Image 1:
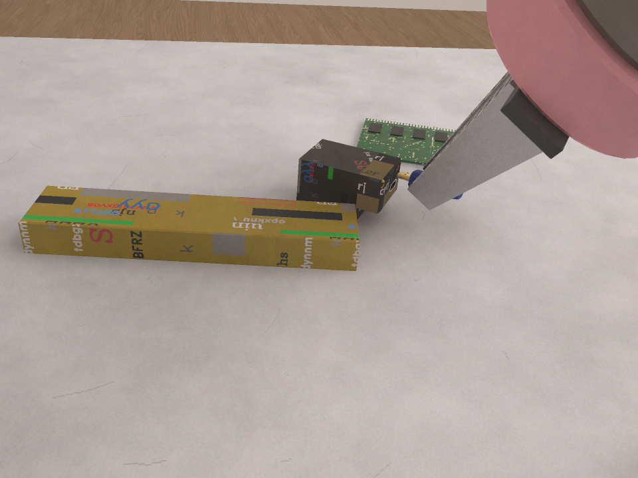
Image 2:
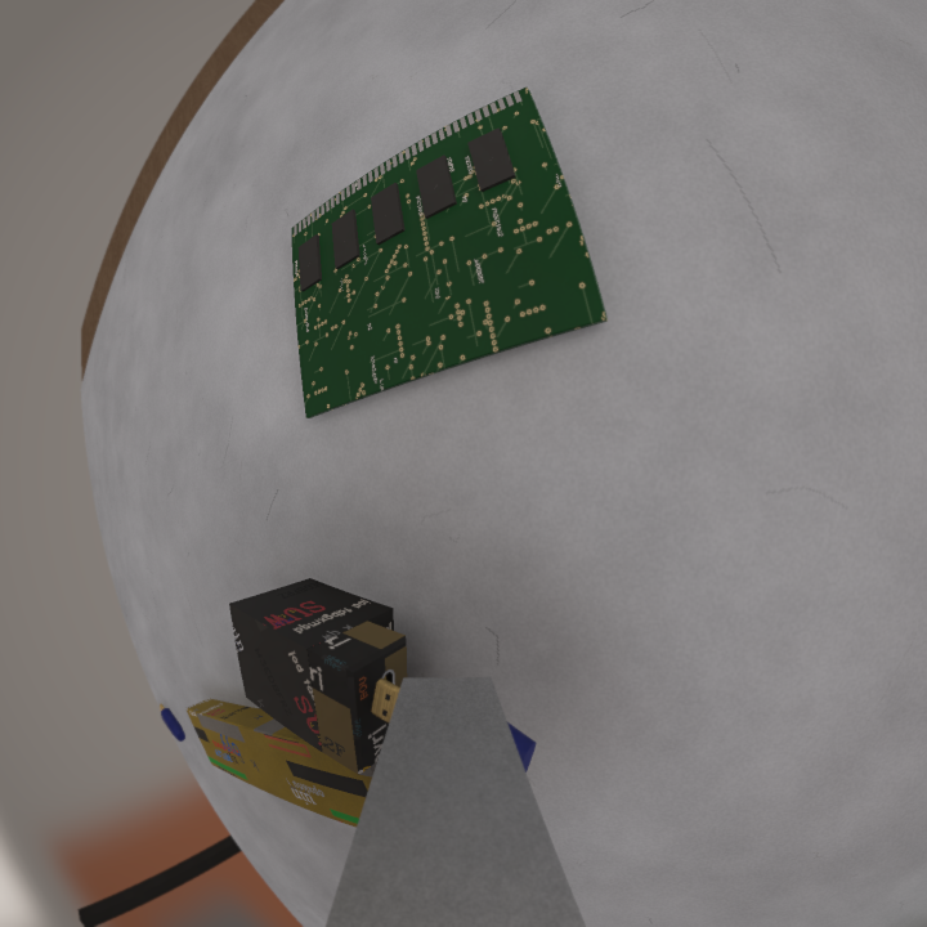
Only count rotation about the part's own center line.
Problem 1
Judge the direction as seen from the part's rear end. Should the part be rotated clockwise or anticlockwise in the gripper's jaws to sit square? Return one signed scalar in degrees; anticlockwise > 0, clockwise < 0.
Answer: 23
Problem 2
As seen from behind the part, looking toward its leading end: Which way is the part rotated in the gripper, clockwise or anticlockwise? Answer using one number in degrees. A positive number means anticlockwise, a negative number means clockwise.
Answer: -23
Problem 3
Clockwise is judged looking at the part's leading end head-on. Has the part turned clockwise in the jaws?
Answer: No
